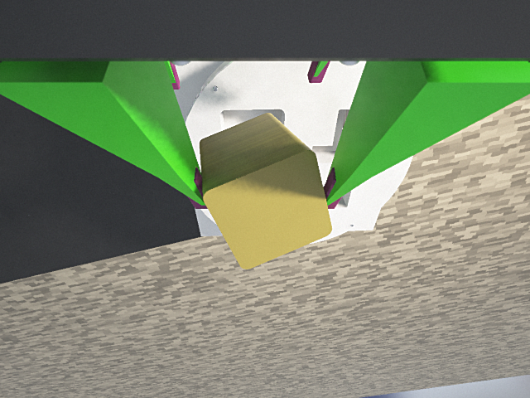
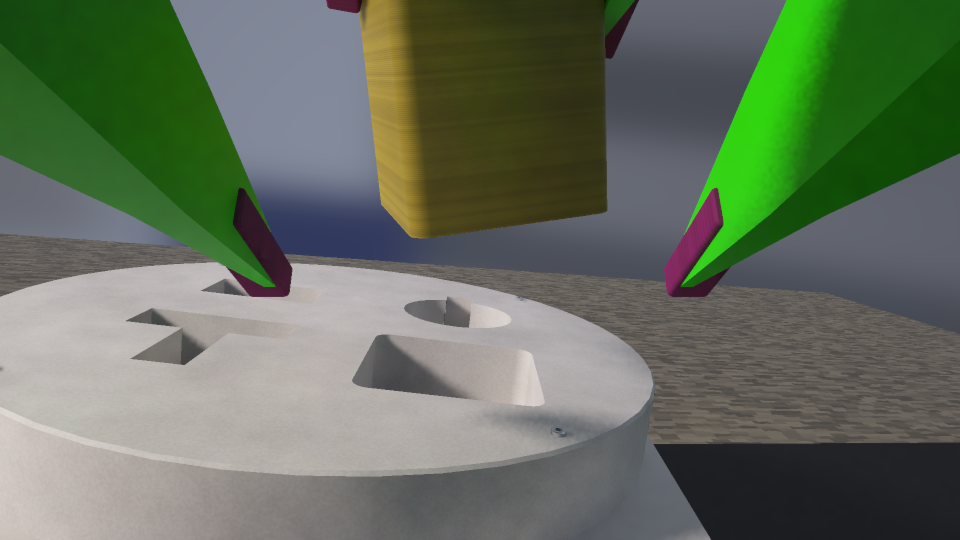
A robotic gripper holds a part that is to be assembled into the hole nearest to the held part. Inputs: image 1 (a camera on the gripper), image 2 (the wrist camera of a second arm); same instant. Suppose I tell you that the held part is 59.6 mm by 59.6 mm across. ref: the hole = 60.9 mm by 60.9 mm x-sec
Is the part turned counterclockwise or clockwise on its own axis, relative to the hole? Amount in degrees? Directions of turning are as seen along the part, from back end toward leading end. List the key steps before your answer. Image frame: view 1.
Across its leading end, its midline runs from (213, 174) to (282, 146)
Matched to the hole, that would run from (210, 164) to (283, 156)
So it's rolled about 17° counterclockwise
=> counterclockwise, 17 degrees

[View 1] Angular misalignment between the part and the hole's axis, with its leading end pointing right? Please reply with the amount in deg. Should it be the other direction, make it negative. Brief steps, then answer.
Leading end at (248, 160)
50 mm back along its center line: (262, 190)
If it were straight, that would be at (248, 200)
The difference has a component of 14.4 px right
At about 1.55 px/mm, that's 14.4 / 1.55 = 9.3 mm
Its back end leans asin(9.3 / 50) = 11° that way, so its leading end points left
=> -11

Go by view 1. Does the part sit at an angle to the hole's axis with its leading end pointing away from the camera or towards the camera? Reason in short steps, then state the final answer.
Leading end at (248, 160)
50 mm back along its center line: (262, 190)
If it were straight, that would be at (248, 200)
The difference has a component of 8.2 px towards the camera
At about 1.22 px/mm, that's 8.2 / 1.22 = 6.7 mm
Its back end leans asin(6.7 / 50) = 8° that way, so its leading end points away from the camera
=> away

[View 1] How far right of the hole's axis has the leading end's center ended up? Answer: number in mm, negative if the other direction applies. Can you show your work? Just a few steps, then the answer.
Leading end at (248, 160), hole at (253, 140)
Gap along the axis ≈ 57.6 mm
Pushed straight in, it lands at (248, 130)
Its miss has a component of 5.1 px left
Scale that way ≈ 1.02 px/mm
Offset = 5.1 / 1.02 = 5.0 mm
=> -5.0

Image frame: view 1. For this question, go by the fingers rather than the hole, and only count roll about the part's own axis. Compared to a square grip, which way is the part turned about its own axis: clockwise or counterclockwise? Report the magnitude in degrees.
counterclockwise, 18 degrees

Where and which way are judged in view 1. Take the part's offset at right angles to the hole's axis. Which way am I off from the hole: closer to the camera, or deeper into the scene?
Closer to the camera.

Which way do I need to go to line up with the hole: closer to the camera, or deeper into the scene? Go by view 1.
Deeper into the scene.
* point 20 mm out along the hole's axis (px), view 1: (253, 149)
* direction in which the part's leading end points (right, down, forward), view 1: [-0.24, -0.50, 0.83]
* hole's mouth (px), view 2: (451, 365)
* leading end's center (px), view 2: (485, 206)
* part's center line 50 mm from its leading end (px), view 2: (474, 42)
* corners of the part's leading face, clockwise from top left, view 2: (378, 201), (537, 181), (613, 211), (413, 240)
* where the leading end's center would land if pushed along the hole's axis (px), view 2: (464, 377)

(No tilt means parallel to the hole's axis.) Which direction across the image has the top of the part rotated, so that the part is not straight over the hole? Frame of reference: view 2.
Left

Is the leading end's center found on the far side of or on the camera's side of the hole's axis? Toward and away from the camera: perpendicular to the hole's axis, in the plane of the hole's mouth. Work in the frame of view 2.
camera's side

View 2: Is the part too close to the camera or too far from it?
Too close
